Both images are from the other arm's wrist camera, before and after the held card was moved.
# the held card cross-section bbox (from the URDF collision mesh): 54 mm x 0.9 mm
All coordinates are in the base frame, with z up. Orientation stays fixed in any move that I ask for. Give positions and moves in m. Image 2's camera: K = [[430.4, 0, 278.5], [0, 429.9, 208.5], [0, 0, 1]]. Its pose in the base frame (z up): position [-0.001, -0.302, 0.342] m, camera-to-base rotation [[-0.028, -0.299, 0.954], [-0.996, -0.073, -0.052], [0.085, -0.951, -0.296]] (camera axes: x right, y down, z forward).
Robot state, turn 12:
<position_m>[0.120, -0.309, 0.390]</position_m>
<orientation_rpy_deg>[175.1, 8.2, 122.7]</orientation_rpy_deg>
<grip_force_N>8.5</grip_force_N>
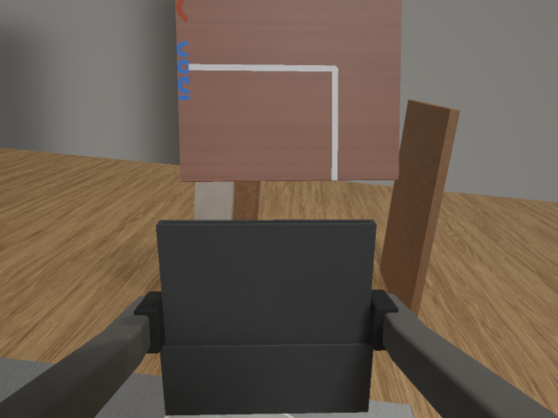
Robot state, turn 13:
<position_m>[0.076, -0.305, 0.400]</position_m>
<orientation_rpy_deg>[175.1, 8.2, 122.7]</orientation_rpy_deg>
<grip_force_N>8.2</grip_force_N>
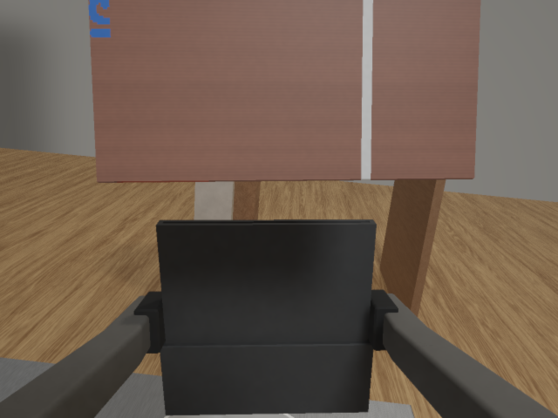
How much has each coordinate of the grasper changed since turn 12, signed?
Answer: [-0.044, 0.004, 0.010]

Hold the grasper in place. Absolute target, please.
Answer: [0.076, -0.305, 0.400]
